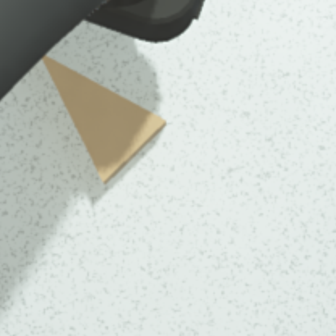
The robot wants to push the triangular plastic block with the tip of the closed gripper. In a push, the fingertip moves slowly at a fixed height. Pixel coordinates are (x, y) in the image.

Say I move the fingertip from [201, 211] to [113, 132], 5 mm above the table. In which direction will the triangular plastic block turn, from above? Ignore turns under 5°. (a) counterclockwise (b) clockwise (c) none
c
